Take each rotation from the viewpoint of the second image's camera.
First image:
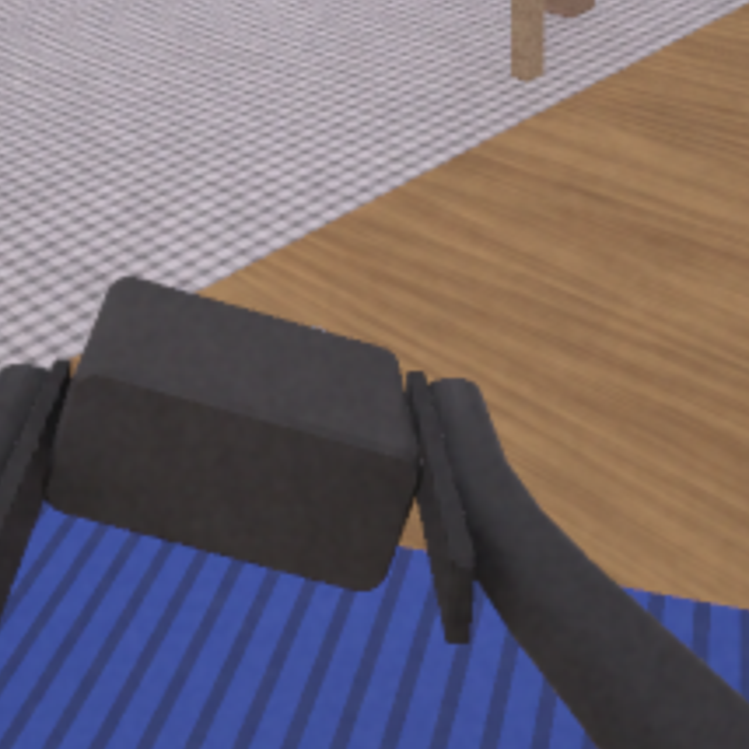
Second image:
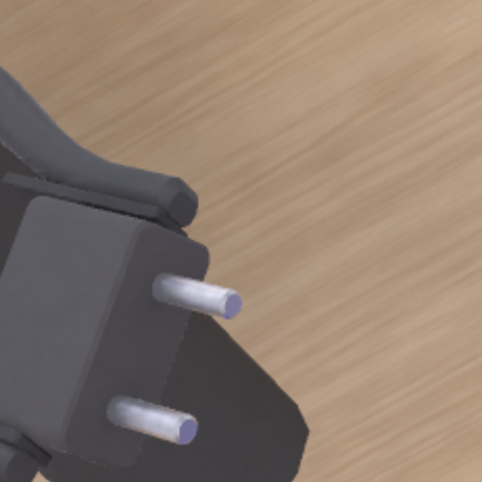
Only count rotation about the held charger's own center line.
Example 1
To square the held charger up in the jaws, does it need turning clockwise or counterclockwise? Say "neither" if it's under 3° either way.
Clockwise
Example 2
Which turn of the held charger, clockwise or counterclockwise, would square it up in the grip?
Clockwise
